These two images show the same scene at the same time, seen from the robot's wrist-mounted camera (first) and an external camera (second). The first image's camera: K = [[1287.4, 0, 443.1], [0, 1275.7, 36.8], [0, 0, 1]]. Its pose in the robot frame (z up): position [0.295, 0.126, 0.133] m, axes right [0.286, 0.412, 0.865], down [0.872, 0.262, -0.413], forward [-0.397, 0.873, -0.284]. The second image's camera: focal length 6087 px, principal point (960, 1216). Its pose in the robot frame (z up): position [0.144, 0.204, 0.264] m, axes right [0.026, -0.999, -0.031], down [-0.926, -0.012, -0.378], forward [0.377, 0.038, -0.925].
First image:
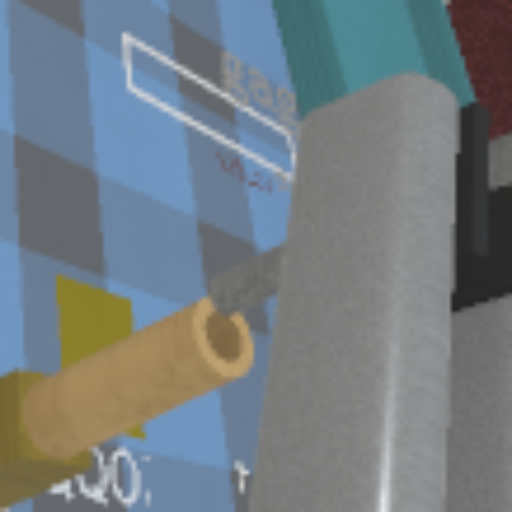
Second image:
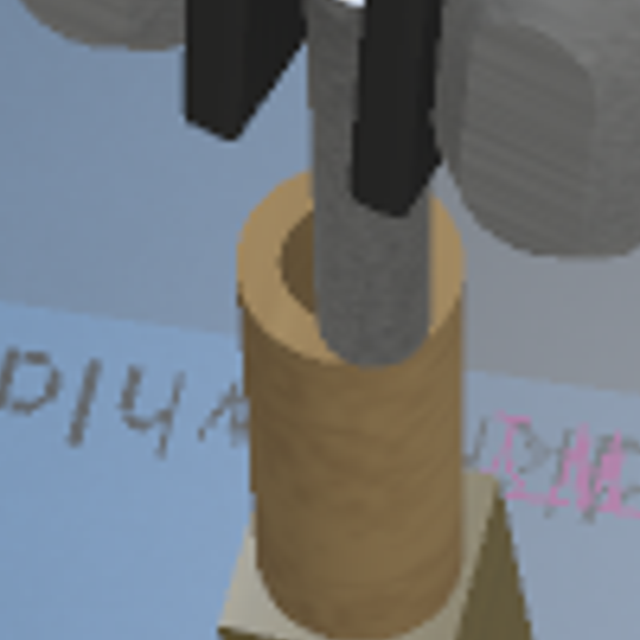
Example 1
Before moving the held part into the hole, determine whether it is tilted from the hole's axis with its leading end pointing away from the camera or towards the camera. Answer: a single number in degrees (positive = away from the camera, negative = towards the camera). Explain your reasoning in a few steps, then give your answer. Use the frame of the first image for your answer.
If it were straight, the held part would be seen about 54° from end-on
It's seen about 54° from end-on
Its back end leans 54 - 54 = 0°
Answer: 0
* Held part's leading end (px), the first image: (220, 297)
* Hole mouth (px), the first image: (223, 336)
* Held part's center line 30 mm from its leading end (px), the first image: (469, 177)
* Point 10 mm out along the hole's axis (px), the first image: (301, 298)
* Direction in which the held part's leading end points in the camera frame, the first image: [-0.81, 0.44, 0.38]
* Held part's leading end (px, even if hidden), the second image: (373, 323)
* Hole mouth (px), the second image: (350, 262)
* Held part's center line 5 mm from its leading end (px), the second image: (372, 254)
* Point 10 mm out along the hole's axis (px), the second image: (345, 124)
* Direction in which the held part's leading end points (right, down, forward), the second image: [-0.08, 0.37, 0.92]
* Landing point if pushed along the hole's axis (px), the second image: (374, 343)
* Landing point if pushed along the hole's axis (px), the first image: (208, 303)
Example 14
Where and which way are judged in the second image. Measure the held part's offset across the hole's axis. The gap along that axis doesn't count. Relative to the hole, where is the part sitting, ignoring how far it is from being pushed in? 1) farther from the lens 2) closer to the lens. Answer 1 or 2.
2
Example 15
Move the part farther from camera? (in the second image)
Yes
